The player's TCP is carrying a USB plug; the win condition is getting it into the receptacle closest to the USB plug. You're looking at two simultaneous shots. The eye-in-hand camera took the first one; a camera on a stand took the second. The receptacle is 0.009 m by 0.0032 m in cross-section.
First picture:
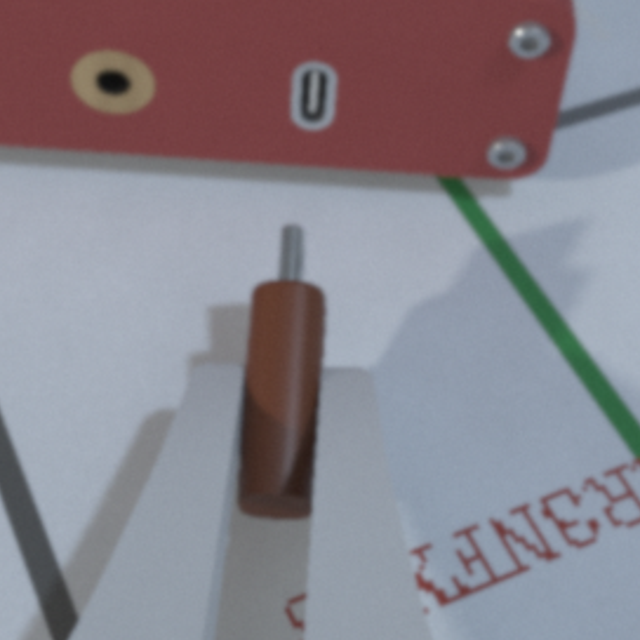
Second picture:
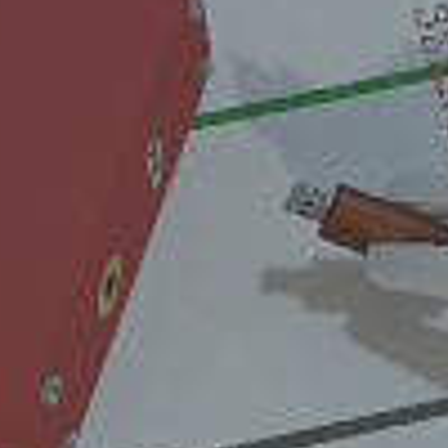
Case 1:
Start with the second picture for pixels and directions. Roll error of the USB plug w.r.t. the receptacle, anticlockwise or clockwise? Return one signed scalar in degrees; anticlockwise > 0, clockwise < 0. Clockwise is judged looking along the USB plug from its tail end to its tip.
3
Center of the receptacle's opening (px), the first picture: (313, 96)
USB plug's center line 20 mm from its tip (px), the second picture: (401, 237)
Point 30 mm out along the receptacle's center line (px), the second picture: (328, 197)
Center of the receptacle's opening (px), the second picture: (155, 163)
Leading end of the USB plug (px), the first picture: (293, 238)
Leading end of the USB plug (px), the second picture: (288, 195)
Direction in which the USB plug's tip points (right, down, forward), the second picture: [-0.93, -0.36, -0.08]
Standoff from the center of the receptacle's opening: 23.6 mm
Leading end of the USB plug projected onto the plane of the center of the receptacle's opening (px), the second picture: (153, 168)
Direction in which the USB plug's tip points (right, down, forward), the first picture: [0.05, -0.89, 0.46]
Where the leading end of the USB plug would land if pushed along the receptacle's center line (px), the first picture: (304, 95)

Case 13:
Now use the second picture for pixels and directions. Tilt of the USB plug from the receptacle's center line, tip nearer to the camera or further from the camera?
Nearer

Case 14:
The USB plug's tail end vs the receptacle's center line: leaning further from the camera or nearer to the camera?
Further

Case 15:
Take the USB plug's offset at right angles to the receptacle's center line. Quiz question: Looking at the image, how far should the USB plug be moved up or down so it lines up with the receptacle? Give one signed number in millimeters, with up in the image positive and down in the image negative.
+1.0 mm

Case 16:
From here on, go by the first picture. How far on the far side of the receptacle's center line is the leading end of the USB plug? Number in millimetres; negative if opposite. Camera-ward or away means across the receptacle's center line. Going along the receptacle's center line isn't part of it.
0.0

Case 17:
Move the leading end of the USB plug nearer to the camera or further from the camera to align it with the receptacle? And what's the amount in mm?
0.0 mm
